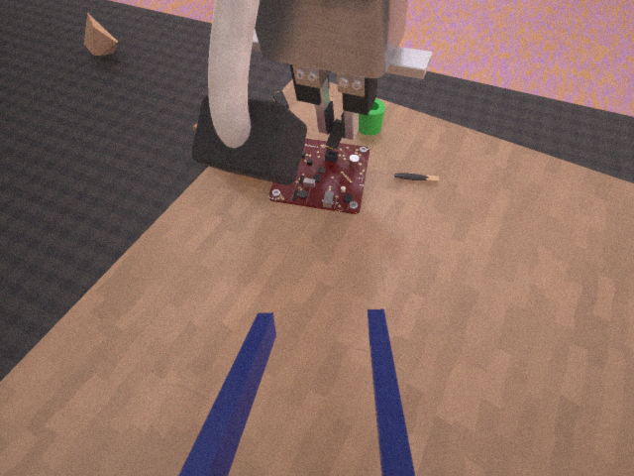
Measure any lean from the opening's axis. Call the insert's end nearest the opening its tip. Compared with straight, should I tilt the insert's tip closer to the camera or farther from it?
Farther from the camera.

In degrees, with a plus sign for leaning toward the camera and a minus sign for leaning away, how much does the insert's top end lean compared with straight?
-11.2°

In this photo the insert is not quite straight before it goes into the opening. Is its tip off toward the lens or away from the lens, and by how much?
Toward the lens, 11.2°

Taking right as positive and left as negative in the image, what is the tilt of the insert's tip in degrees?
-18.1°

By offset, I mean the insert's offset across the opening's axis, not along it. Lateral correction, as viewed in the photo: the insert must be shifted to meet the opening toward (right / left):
Right

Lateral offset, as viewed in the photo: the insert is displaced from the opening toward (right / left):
Left
